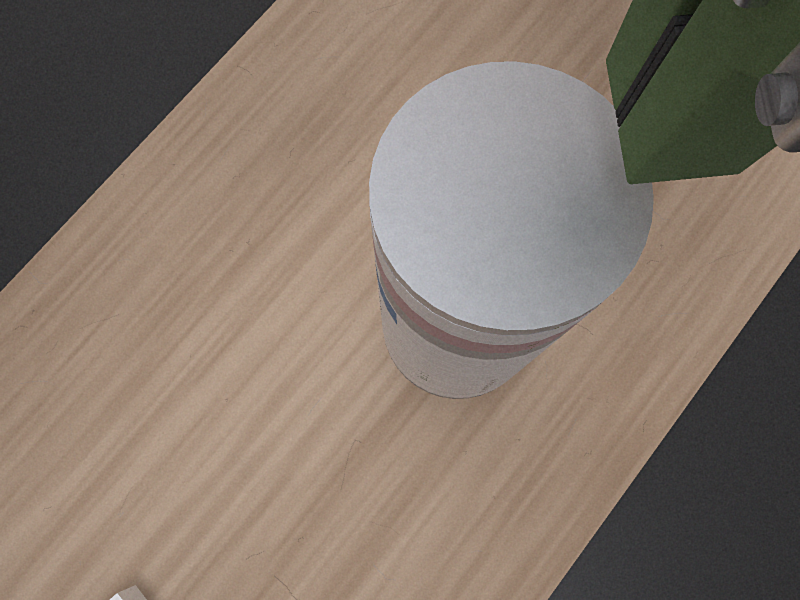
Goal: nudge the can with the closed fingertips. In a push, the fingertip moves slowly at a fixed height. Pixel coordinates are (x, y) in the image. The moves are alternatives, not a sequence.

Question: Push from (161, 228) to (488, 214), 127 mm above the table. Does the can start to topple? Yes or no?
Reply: Yes

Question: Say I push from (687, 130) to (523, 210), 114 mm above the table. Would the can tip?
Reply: Yes
